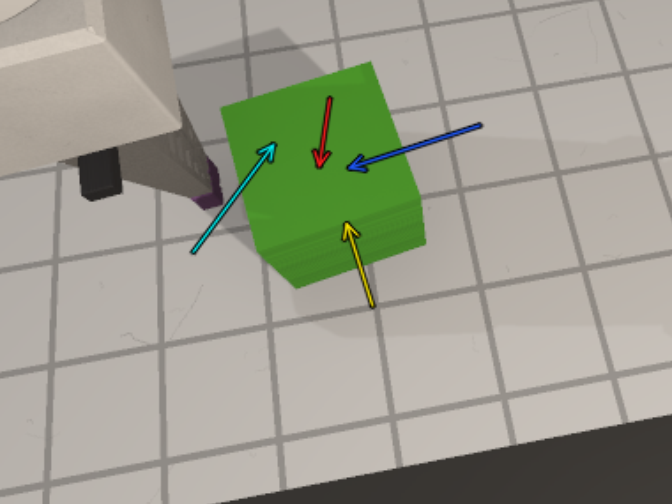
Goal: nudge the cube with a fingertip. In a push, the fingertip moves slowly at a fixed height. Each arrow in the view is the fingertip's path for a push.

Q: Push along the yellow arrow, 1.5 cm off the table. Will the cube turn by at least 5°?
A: No
